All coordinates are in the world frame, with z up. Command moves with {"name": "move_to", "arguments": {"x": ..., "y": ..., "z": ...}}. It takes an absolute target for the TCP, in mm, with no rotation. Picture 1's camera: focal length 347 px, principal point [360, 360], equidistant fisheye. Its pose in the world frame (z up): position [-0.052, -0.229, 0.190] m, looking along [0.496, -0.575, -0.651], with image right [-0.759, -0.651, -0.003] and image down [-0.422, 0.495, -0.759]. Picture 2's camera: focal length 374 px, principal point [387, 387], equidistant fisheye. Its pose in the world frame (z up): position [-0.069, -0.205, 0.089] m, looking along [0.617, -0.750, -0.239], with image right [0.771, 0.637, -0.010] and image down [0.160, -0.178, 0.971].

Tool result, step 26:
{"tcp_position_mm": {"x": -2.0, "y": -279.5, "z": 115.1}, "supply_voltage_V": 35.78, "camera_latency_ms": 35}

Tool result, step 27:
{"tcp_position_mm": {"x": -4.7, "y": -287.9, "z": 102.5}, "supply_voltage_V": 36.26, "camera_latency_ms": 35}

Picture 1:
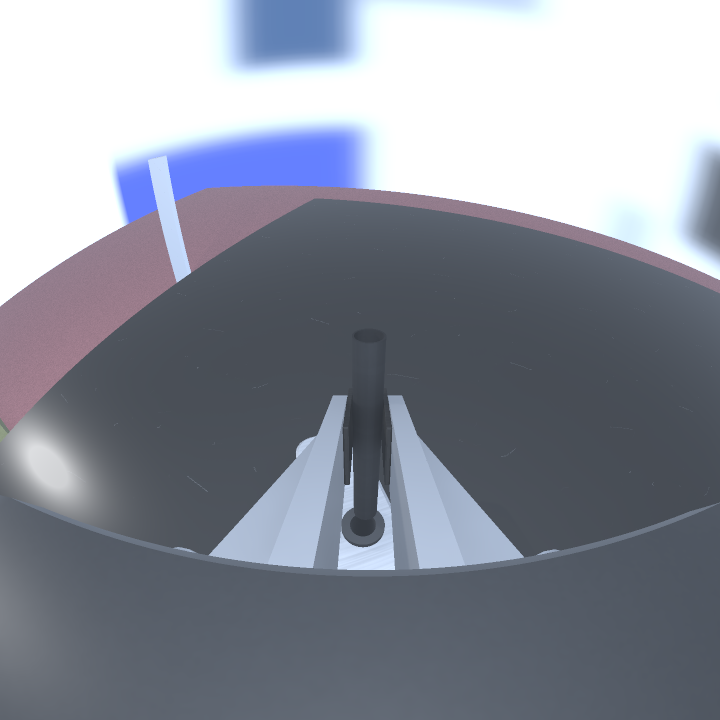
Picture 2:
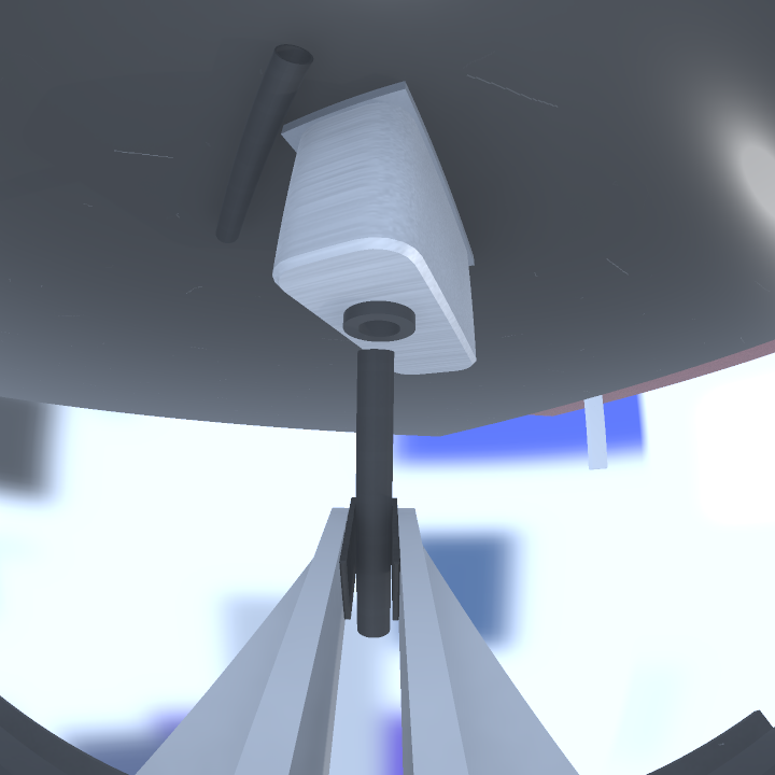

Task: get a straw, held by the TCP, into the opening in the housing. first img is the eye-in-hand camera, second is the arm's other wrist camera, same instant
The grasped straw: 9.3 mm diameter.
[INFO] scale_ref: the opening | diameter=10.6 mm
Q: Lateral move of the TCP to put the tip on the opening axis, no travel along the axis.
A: {"name": "move_to", "arguments": {"x": -7.0, "y": -283.8, "z": 102.5}}
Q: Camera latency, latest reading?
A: 35 ms
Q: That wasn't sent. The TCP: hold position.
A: {"name": "move_to", "arguments": {"x": -4.7, "y": -287.9, "z": 102.5}}
